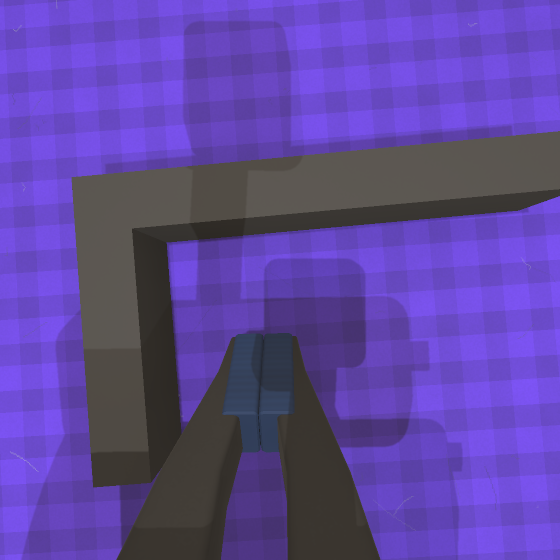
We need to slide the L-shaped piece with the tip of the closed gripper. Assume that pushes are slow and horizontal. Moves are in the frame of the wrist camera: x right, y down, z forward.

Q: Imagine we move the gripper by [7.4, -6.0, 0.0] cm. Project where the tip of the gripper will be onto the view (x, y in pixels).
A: [484, 175]

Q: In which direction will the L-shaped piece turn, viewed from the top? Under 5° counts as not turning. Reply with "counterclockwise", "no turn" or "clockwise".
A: counterclockwise
